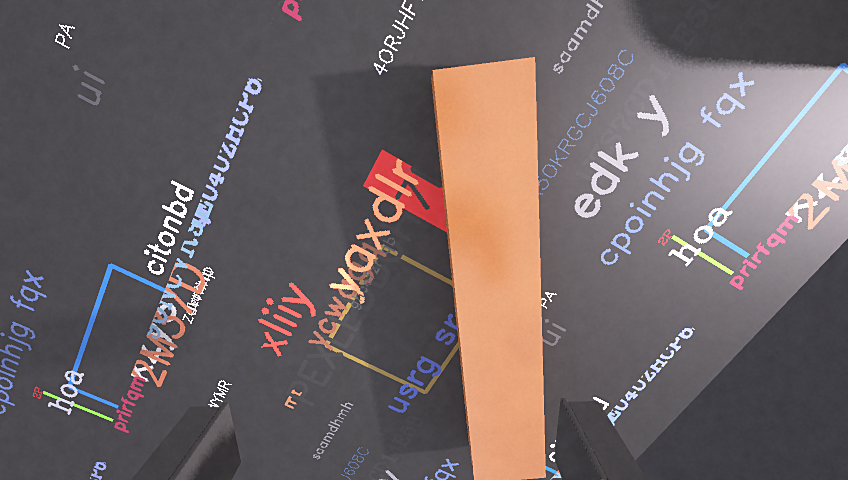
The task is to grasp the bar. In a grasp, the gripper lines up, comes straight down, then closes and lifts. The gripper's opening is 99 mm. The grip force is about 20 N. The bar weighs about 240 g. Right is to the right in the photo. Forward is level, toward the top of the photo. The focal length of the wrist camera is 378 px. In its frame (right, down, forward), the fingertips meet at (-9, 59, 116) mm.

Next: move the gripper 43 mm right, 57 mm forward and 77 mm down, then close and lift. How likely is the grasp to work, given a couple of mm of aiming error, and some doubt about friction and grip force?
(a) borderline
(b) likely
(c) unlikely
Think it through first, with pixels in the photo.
Open fingertips: (390, 199) and (606, 196)
Their height above the table: 19 mm
Way in: clear.
The fingers overlap it by 12 mm from their tips.
Width at the pads: 40 mm
Once gripped, the pads press on it head-on.
Weight: about 240 g
Center of mass: (493, 295), 50 mm horizontally from the middle of where it's gripped
The pads can hold that.
Answer: b

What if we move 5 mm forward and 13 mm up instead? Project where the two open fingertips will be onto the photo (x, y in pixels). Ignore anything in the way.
(210, 457) and (574, 452)

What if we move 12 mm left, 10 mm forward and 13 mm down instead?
(215, 377) and (511, 373)

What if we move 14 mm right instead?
(282, 432) and (603, 428)

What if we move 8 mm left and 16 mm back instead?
(217, 472) and (525, 468)

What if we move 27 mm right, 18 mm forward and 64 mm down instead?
(356, 290) and (574, 287)

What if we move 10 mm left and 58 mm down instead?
(274, 331) and (491, 328)

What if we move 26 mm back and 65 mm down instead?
(306, 370) and (506, 368)
